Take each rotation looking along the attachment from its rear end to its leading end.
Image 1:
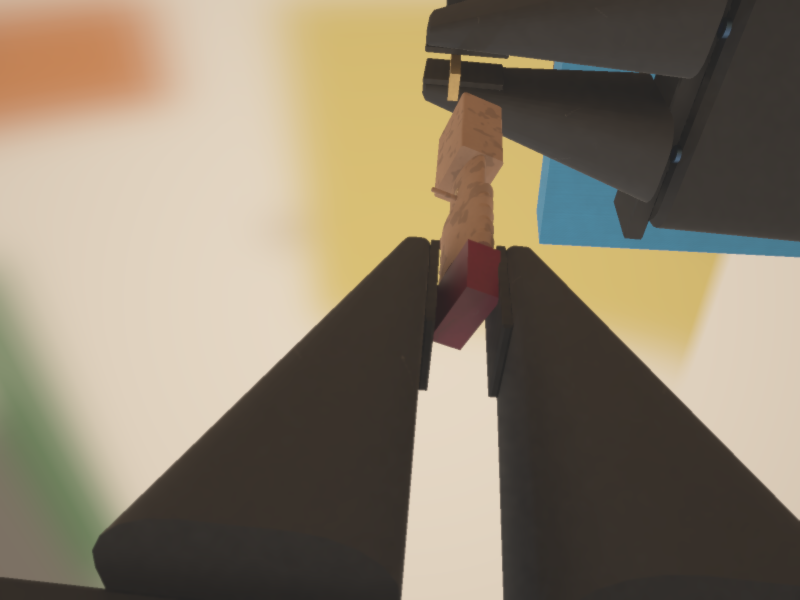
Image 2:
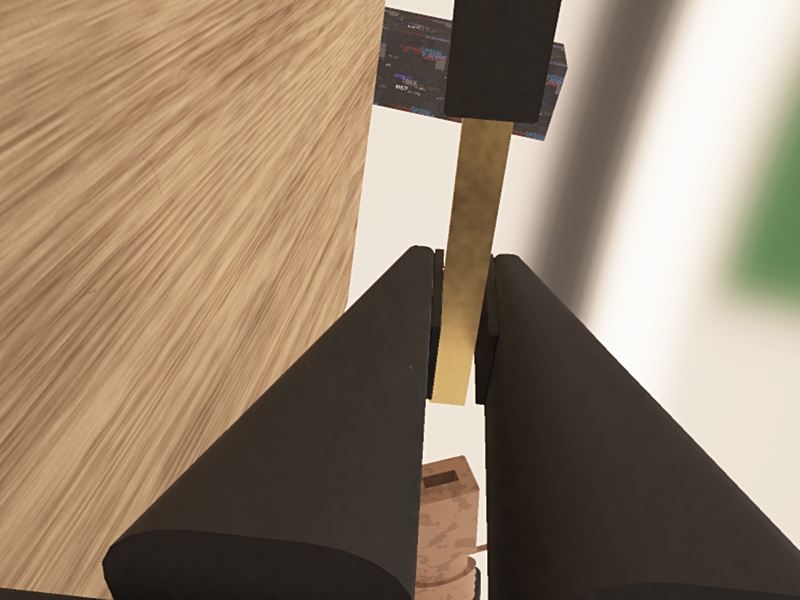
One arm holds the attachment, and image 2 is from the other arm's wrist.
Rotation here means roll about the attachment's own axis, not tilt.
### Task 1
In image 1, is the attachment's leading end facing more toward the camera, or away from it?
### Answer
Away
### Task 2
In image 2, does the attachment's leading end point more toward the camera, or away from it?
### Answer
Toward
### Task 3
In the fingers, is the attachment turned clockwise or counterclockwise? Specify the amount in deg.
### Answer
Clockwise, 19 degrees
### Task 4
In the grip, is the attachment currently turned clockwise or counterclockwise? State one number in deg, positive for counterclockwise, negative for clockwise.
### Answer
-19
